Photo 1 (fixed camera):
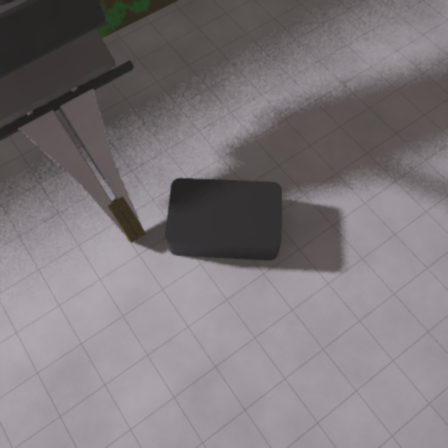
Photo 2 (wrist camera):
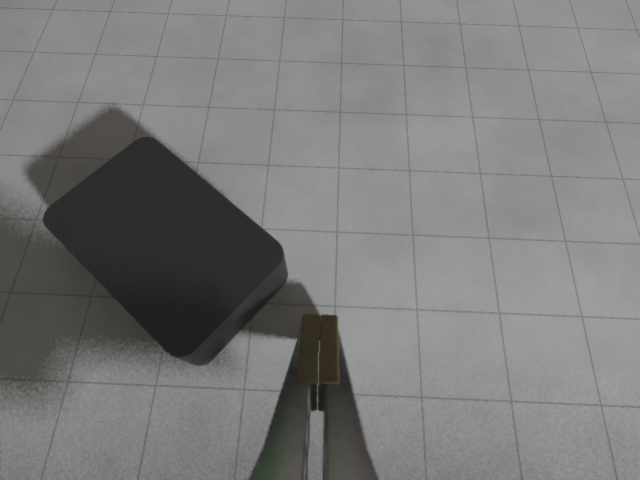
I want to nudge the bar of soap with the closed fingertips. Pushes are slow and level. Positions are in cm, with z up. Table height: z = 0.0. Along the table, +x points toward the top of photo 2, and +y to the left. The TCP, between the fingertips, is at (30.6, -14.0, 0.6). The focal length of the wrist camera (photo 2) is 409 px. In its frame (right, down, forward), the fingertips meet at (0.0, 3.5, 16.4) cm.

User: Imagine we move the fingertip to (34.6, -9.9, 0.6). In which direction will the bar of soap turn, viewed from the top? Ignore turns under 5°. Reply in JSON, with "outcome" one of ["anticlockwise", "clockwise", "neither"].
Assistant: {"outcome": "anticlockwise"}

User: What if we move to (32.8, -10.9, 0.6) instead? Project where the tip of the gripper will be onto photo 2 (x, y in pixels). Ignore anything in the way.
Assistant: (247, 274)

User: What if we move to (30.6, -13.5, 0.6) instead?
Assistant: (306, 327)
